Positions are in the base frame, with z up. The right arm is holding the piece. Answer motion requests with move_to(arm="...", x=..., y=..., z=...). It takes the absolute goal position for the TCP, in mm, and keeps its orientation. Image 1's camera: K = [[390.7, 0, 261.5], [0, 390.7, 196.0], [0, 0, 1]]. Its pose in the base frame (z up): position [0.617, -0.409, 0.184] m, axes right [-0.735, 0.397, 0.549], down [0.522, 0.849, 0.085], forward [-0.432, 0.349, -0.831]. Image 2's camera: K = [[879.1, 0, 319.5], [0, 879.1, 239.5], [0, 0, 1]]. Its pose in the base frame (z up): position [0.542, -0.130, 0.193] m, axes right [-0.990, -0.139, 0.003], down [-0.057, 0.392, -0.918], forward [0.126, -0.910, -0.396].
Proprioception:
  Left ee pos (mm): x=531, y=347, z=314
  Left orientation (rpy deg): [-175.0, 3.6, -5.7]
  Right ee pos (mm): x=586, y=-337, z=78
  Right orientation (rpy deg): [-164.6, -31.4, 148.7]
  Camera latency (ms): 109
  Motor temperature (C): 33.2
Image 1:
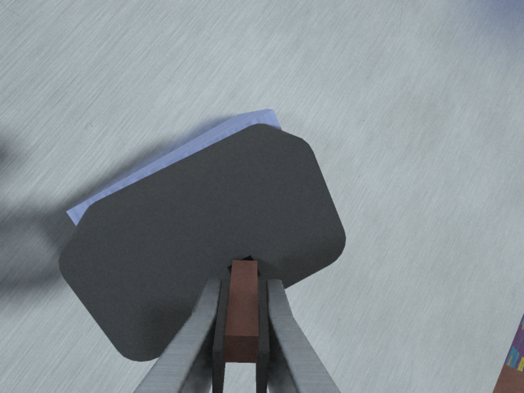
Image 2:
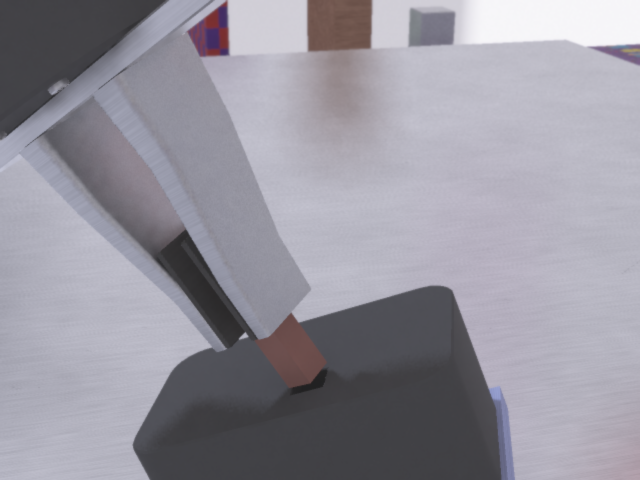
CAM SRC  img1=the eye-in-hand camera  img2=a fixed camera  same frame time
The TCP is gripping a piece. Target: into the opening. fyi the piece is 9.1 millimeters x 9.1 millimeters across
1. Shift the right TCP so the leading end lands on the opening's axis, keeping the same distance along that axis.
move_to(arm="right", x=586, y=-336, z=78)
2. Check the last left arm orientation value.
[-175.0, 3.6, -5.7]
